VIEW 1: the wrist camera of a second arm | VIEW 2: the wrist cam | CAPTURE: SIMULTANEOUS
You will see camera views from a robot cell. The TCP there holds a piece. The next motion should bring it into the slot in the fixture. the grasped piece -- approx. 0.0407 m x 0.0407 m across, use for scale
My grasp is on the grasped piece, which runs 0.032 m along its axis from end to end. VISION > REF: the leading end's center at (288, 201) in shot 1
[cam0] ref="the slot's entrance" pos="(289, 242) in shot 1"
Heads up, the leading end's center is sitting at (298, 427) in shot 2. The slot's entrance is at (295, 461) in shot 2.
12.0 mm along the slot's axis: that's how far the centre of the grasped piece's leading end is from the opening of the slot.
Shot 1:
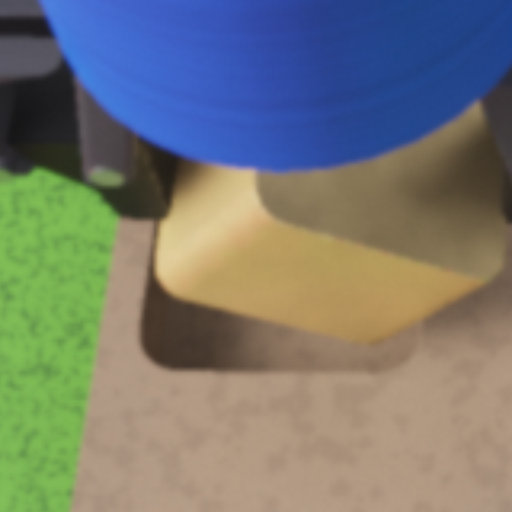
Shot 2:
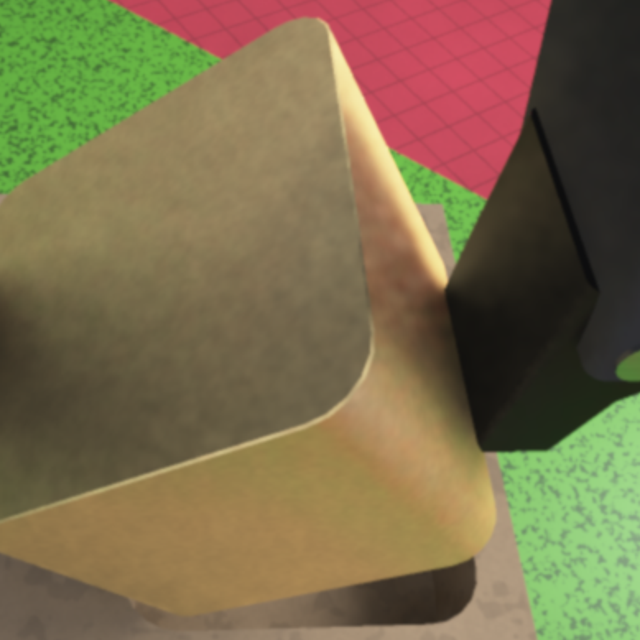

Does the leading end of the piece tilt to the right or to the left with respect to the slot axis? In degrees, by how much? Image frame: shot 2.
right, 33°
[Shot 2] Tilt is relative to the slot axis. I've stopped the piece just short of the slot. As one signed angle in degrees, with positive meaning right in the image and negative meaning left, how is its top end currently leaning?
-33°
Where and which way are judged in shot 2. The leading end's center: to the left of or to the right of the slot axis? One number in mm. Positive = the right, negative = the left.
-1
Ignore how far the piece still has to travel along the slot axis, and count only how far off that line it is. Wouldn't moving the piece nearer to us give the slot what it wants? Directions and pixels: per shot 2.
No
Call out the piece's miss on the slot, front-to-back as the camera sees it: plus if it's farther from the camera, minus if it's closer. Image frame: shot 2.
-2 mm
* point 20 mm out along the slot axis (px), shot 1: (274, 184)
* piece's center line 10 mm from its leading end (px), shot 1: (318, 178)
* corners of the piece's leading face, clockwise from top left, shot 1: (186, 52), (405, 125), (391, 351), (150, 290)
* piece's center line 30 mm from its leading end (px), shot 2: (140, 282)
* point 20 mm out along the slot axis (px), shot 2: (317, 383)
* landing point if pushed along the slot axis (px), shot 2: (287, 469)
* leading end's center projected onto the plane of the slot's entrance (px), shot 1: (296, 235)
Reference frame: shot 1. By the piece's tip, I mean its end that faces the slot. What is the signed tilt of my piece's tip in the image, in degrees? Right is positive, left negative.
-32°
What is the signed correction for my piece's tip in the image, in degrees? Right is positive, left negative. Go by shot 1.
32°
